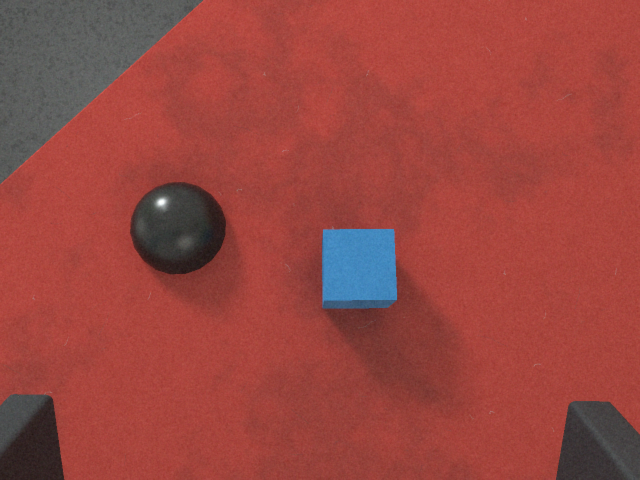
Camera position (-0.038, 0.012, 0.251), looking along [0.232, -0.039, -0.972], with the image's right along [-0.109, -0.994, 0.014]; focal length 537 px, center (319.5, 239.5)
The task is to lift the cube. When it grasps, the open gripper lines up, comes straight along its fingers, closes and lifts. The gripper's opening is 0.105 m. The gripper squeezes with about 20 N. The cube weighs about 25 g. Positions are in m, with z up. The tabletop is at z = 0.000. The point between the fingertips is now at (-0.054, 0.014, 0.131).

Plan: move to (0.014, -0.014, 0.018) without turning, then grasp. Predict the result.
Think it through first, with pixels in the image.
Open fingertips: (239, 242) and (474, 246)
Their height above the table: 0.018 m
Way in: clear.
The fingers overlap it by 0.020 m from their tips.
Width at the pads: 0.030 m
Once gripped, the pads press on it head-on.
Weight: about 25 g
Center of mass: (356, 270)
The pads can hold that.
Answer: It's held firmly, and lifts cleanly.

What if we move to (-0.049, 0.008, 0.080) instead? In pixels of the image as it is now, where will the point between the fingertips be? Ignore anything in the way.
(328, 406)

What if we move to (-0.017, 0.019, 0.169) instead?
(251, 236)

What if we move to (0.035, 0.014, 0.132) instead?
(271, 68)
